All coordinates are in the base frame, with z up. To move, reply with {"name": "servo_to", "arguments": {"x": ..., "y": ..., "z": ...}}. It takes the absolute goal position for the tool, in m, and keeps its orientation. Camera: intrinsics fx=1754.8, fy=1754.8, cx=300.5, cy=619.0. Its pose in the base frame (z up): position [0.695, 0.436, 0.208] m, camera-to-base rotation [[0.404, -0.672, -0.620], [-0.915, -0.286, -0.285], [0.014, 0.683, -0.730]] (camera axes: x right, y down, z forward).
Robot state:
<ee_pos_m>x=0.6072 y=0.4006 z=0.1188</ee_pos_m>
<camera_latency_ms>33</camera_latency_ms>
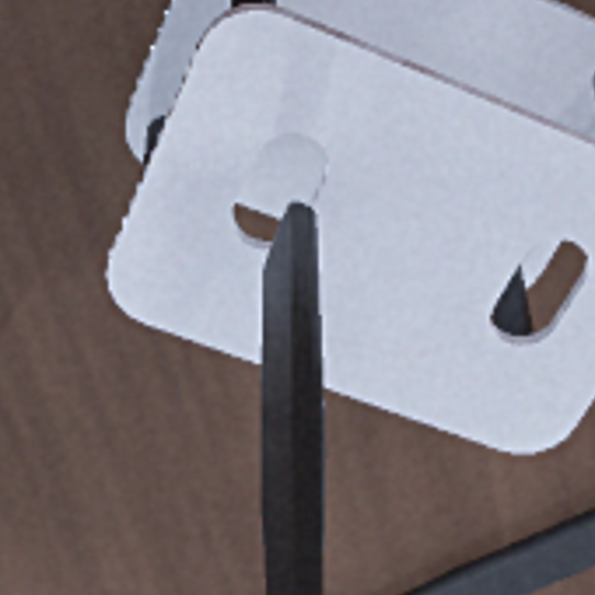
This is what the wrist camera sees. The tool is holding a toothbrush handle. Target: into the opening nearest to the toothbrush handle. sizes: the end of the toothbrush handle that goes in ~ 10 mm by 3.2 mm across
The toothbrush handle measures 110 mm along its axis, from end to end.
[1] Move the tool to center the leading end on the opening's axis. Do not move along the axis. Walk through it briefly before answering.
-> Now at x=0.6072 y=0.4006 z=0.1188
Move by x=-0.0020 y=0.0001 z=0.0000
x: 0.6072 - 0.0020 = 0.6052
y: 0.4006 + 0.0001 = 0.4007
z: 0.1188 + 0.0000 = 0.1188
So: {"name": "servo_to", "arguments": {"x": 0.6052, "y": 0.4007, "z": 0.1188}}
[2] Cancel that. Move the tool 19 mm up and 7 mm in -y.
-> {"name": "servo_to", "arguments": {"x": 0.6072, "y": 0.3936, "z": 0.1378}}
